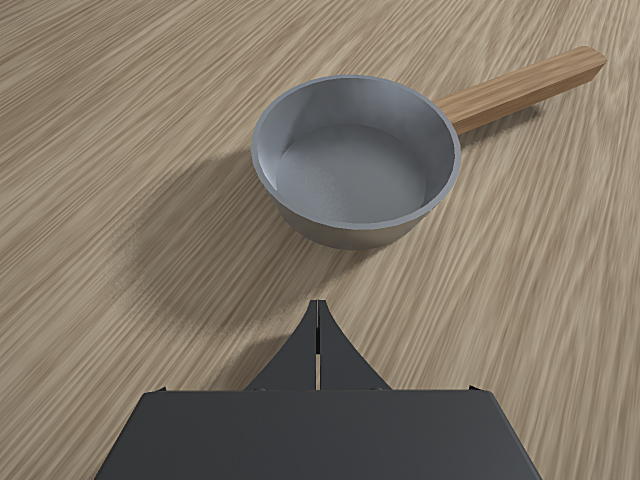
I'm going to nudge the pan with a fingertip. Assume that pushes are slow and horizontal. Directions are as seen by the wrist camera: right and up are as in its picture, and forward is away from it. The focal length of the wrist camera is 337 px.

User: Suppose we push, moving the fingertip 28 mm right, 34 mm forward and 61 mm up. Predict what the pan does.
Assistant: It slides along with almost no turn.

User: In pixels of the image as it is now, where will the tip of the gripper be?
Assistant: (363, 199)
